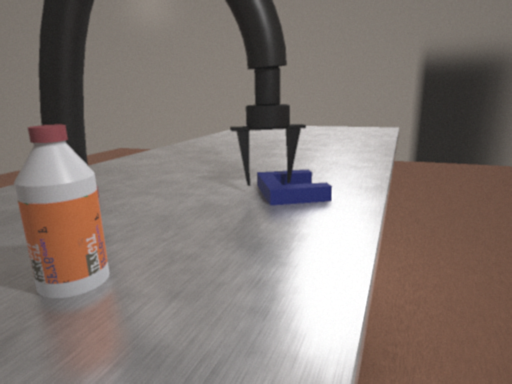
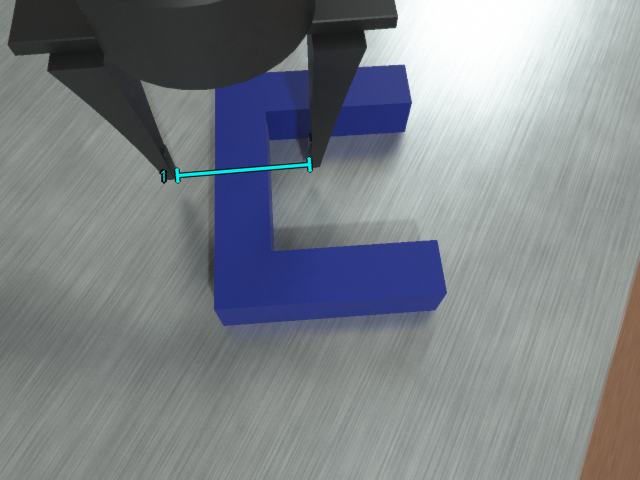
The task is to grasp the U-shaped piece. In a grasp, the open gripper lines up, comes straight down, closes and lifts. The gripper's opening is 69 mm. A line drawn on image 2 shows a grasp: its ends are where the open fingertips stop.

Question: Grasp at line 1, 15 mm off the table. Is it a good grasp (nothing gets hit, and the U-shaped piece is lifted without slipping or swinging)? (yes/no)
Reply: yes
